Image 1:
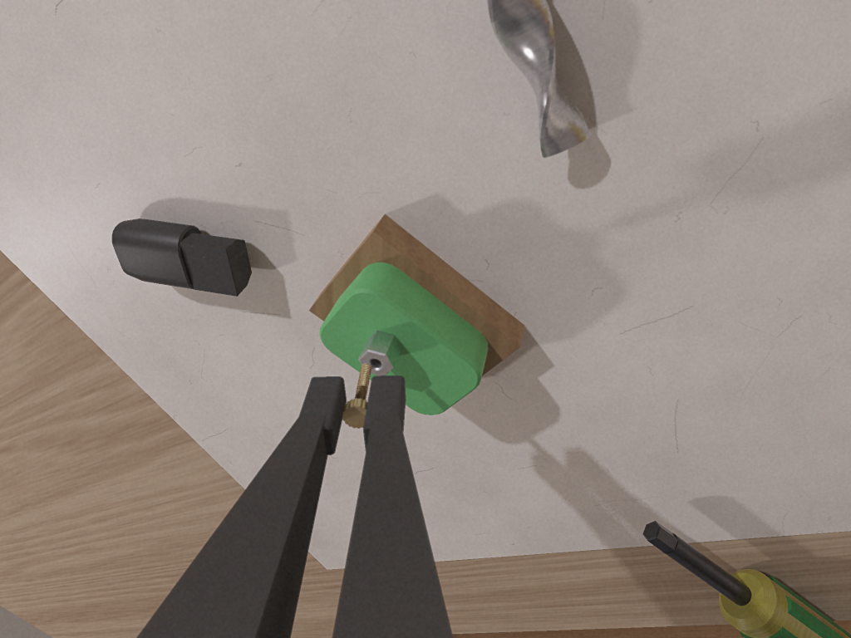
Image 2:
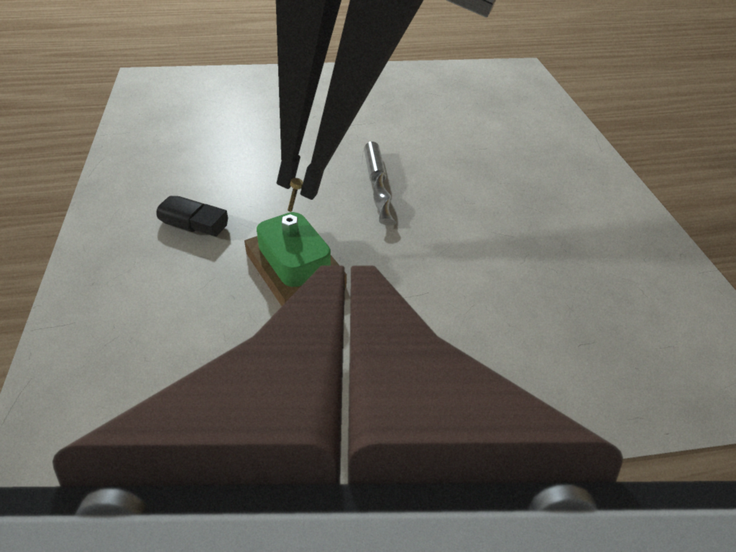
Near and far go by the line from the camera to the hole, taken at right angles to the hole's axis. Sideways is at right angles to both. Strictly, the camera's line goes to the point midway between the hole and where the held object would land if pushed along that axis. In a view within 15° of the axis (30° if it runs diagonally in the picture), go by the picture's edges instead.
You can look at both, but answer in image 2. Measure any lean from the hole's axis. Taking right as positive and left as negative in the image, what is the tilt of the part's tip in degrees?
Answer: -14.8°
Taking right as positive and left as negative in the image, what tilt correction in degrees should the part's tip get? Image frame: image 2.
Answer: 14.8°
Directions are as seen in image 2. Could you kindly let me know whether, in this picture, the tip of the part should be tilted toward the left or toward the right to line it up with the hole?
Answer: The tip should be tilted toward the right.
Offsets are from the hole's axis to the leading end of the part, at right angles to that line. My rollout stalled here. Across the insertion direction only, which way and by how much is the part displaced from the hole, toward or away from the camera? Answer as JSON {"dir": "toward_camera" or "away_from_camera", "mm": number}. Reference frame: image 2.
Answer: {"dir": "away_from_camera", "mm": 3}
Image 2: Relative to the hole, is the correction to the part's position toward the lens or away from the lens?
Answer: Toward the lens
